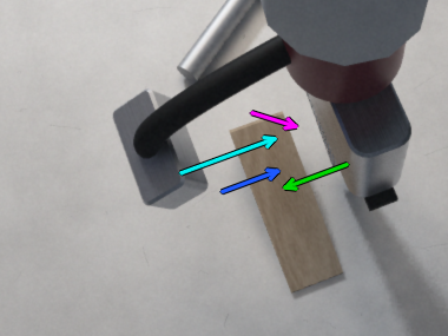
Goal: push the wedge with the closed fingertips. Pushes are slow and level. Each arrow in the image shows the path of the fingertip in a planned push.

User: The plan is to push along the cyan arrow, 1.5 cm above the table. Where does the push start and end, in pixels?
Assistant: From [181, 173] to [274, 138]

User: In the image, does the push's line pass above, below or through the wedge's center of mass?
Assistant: Above it

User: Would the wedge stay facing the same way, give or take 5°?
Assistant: No.
